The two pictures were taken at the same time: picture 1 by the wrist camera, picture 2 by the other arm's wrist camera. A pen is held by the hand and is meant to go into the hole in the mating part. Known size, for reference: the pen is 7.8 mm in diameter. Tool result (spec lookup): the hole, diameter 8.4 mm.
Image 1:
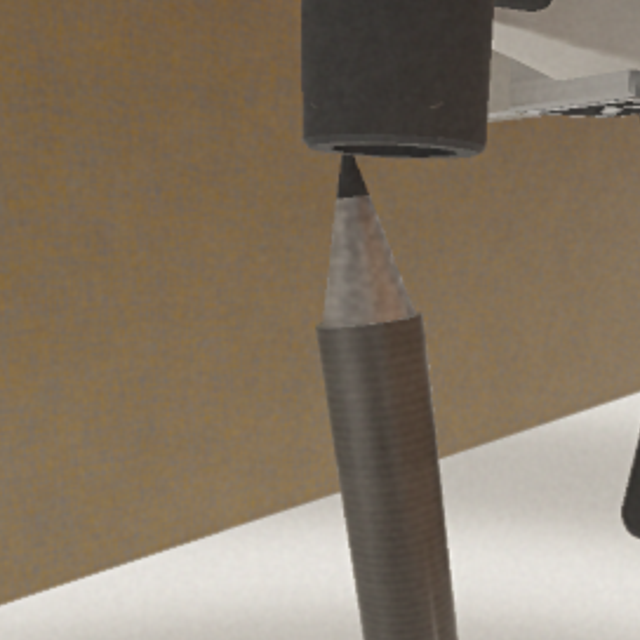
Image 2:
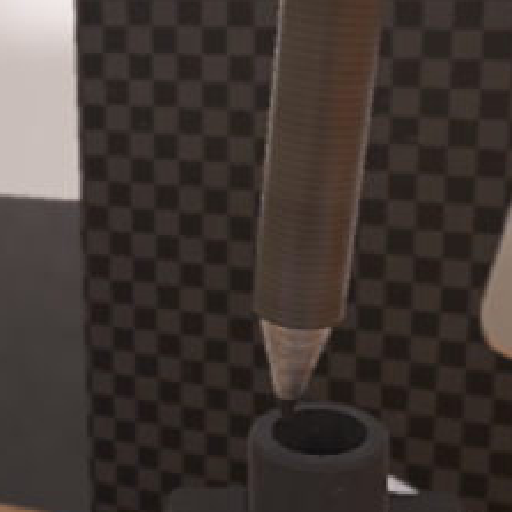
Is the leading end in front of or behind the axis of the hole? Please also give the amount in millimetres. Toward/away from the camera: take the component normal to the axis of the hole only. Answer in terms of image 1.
behind, 1 mm
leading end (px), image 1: x=347, y=154
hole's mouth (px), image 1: x=394, y=151
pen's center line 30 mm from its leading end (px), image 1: x=401, y=566
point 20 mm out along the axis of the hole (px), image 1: x=387, y=448
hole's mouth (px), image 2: x=319, y=430
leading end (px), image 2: x=285, y=418
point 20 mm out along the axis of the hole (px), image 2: x=323, y=204
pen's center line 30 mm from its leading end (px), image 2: x=322, y=85
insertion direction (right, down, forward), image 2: [-0.01, 0.98, 0.18]
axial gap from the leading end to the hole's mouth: 0 mm
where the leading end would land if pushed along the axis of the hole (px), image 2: x=285, y=421
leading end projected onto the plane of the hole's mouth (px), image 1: x=347, y=151

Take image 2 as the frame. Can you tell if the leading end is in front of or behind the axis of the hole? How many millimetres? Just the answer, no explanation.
behind, 2 mm

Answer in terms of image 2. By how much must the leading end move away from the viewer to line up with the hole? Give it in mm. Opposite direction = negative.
-2

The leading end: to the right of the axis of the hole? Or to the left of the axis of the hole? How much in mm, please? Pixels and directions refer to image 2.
left, 3 mm

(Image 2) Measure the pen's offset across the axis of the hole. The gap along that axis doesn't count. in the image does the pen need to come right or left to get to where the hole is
right
